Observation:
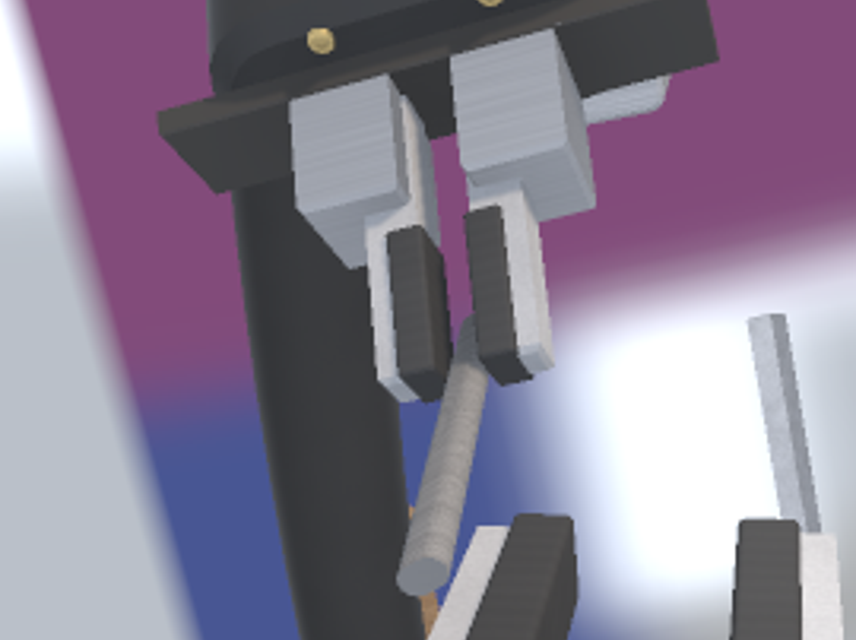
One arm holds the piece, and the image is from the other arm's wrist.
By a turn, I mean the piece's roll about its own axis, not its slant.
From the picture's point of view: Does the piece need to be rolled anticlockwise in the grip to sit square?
no
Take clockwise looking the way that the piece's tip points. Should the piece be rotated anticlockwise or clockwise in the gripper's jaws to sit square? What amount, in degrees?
19 deg anticlockwise
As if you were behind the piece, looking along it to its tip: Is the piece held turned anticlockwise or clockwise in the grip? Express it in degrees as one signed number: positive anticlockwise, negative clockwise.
-19
